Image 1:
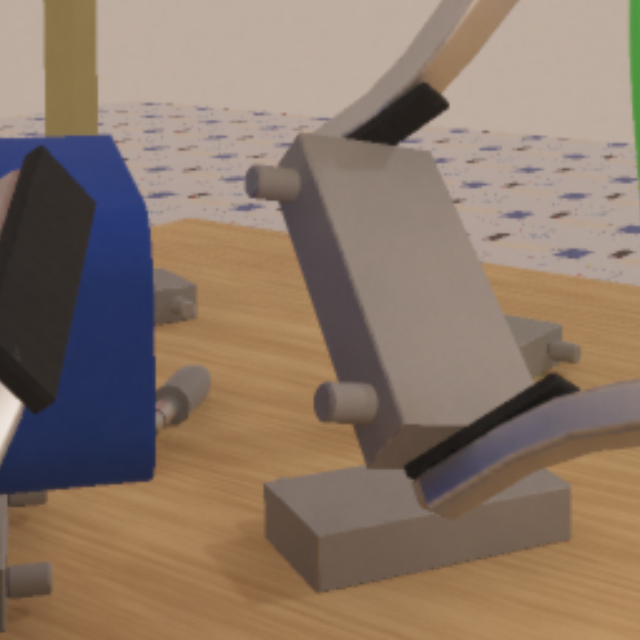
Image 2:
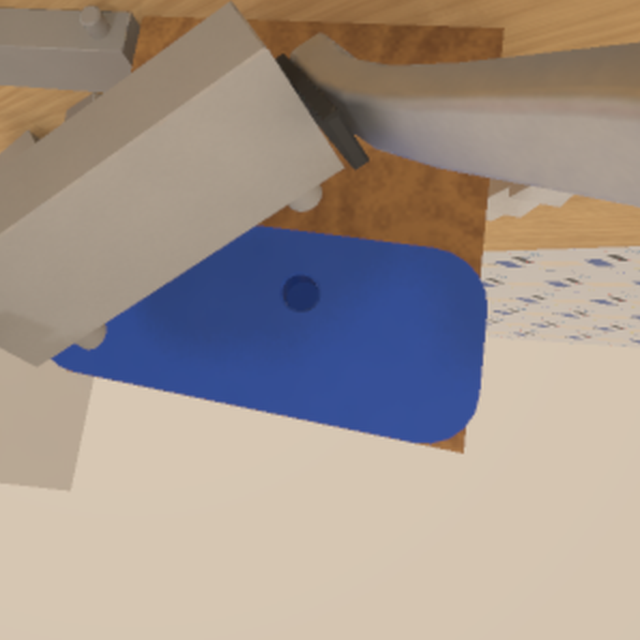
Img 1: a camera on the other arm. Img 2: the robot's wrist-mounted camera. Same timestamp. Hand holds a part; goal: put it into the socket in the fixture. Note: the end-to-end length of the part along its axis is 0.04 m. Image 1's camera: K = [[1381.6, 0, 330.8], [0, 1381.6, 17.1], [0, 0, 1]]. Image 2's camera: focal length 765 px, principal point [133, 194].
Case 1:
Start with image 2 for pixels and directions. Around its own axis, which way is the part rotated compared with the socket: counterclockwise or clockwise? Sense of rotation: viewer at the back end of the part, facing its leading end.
counterclockwise
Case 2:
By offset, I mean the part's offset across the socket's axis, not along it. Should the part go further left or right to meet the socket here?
left
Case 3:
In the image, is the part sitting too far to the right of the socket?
Yes
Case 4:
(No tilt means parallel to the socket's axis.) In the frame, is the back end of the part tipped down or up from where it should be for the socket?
up
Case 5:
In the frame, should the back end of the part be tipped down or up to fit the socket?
down
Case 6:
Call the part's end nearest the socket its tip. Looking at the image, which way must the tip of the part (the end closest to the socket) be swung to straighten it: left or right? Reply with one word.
left
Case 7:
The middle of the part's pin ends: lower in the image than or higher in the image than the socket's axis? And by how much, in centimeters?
lower, 0.4 cm
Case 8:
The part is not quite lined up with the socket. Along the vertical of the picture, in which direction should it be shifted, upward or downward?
Upward
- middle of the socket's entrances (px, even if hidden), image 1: [122, 297]
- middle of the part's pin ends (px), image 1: [284, 284]
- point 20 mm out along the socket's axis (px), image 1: [238, 290]
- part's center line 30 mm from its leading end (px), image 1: [427, 295]
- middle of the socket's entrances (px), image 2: [191, 275]
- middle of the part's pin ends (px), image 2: [196, 268]
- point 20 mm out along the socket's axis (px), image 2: [168, 256]
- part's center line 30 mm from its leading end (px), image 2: [104, 186]
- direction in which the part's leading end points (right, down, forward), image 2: [0.52, 0.48, 0.70]
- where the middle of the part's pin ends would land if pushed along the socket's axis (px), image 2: [224, 292]
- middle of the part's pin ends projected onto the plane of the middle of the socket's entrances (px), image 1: [125, 294]
